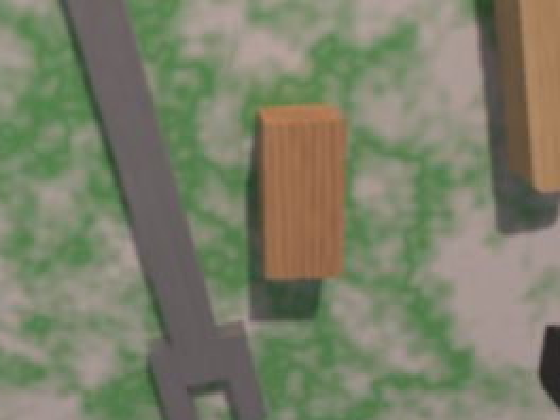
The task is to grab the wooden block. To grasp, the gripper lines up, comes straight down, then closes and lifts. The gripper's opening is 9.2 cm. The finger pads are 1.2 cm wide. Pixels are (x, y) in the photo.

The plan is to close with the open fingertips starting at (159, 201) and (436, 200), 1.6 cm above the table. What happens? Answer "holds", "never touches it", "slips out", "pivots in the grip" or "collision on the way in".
holds
